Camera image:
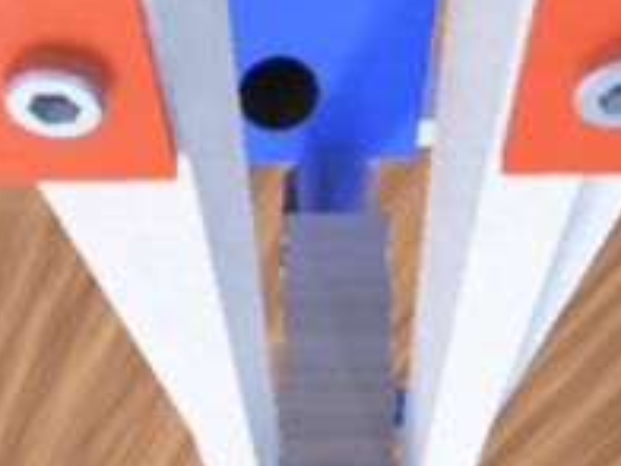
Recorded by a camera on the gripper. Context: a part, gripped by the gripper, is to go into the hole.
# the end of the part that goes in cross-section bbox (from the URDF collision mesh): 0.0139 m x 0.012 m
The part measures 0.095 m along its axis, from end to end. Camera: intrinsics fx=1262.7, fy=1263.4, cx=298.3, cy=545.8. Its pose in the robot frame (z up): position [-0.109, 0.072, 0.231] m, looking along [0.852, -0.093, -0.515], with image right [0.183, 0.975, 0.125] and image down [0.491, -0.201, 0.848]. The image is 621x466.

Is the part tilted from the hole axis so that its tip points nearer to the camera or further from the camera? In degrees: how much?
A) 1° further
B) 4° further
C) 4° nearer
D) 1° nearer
C
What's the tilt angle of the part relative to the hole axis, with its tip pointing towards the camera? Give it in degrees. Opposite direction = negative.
4
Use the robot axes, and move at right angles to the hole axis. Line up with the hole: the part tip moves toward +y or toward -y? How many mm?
-y, 6 mm
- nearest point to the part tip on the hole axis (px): (279, 98)
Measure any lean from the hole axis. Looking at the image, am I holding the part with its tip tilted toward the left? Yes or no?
No
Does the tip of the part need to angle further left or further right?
Further left
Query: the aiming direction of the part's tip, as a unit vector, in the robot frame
[0.07, 0.13, -0.99]
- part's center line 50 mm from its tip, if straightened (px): (393, 384)
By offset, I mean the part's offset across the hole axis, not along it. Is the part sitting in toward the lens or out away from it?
out
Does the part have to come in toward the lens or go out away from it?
in
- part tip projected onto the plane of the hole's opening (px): (335, 159)
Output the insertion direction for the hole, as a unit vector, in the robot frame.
[0.14, -0.03, -0.99]
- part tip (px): (336, 162)
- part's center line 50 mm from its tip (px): (337, 412)
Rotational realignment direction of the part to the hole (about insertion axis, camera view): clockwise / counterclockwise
clockwise
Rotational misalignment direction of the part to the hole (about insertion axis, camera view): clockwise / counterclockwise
counterclockwise
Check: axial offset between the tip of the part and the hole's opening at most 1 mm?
yes
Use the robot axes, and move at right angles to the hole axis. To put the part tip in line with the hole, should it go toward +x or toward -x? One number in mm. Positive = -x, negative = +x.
13
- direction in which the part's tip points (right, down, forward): [0.01, -0.83, 0.56]
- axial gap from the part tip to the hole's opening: 1 mm
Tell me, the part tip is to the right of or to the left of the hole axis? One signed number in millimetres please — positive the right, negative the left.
6
